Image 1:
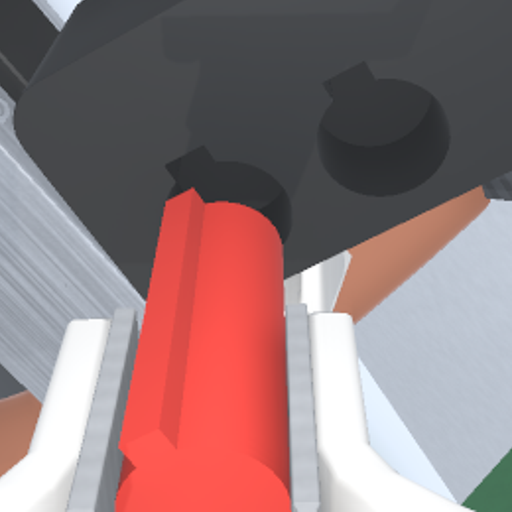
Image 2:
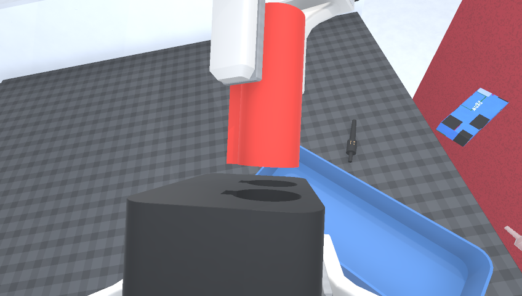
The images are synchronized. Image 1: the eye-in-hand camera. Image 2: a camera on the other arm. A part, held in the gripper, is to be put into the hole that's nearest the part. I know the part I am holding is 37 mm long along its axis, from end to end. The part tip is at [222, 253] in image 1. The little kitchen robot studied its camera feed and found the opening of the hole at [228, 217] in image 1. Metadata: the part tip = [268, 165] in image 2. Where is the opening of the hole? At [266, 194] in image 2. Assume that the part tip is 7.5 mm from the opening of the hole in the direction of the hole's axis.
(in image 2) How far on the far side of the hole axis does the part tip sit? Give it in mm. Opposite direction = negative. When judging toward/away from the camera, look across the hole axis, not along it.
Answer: -0.5
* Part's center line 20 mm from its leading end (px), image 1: [214, 368]
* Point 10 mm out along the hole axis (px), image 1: [224, 262]
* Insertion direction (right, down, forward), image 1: [-0.02, -0.38, 0.92]
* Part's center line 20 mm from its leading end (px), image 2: [271, 86]
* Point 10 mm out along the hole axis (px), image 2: [268, 155]
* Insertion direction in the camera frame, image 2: [-0.04, 1.00, -0.01]
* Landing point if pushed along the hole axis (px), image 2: [266, 194]
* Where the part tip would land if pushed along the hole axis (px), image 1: [225, 219]

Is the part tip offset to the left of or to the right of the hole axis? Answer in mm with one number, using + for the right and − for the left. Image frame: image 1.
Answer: -0.4
